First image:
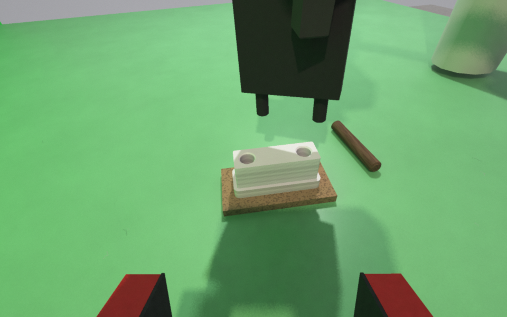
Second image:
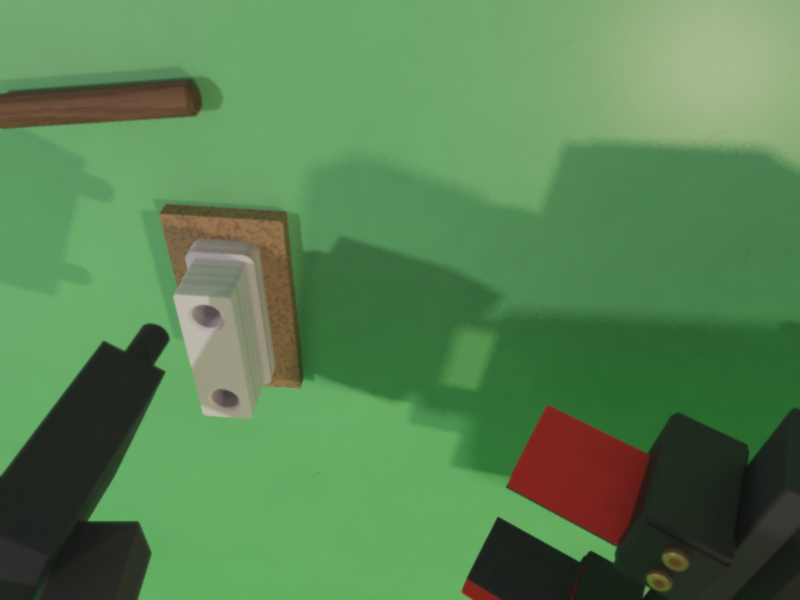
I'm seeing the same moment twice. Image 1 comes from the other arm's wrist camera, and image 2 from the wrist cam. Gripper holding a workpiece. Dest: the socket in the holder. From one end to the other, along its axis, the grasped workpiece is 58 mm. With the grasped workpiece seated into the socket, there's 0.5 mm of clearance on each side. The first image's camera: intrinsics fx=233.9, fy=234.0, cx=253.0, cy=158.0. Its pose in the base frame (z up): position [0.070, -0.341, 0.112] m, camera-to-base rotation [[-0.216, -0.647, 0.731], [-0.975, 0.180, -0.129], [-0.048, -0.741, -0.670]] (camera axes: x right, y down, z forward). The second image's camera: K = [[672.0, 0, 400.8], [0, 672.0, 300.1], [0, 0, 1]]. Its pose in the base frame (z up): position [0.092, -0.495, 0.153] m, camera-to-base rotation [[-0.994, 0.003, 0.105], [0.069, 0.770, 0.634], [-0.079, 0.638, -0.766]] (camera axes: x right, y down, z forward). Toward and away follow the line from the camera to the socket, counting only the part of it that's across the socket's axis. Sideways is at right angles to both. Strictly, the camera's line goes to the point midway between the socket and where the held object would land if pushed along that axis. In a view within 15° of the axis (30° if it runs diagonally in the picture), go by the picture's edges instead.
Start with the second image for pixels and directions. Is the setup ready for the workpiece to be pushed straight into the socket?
Not yet. Tilt the workpiece's back end 5° to the right and 3° toward the viewer, pivoting on its tip. Twist it 28° anticlockwise, as seen from its back end. Move the workpiece 0.0164 m to the right and 0.0031 m away from the viewer. Then guide it straight in.
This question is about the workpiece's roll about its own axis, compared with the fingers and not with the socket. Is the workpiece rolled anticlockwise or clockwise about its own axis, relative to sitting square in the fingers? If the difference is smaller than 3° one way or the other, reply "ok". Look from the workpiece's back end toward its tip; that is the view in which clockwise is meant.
clockwise
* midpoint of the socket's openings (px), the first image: (275, 154)
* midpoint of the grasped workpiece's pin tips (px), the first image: (289, 117)
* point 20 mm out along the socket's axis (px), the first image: (276, 123)
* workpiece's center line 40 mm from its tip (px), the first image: (291, 36)
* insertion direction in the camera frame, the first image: [0.05, 0.74, 0.67]
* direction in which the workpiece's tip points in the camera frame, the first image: [0.07, 0.80, 0.59]
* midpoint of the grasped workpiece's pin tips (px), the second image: (140, 369)
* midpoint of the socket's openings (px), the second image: (215, 361)
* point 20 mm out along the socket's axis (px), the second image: (192, 418)
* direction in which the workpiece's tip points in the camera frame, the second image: [0.18, -0.63, 0.75]
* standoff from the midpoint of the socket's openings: 0.0144 m
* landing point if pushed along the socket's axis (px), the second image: (160, 330)
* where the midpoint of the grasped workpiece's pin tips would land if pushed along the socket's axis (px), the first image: (288, 138)
